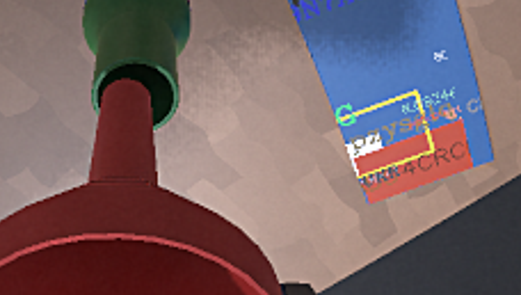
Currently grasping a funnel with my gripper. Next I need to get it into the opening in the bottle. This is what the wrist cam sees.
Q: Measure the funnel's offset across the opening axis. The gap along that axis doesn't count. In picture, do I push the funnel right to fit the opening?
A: Yes
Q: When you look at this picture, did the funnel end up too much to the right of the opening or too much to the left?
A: left
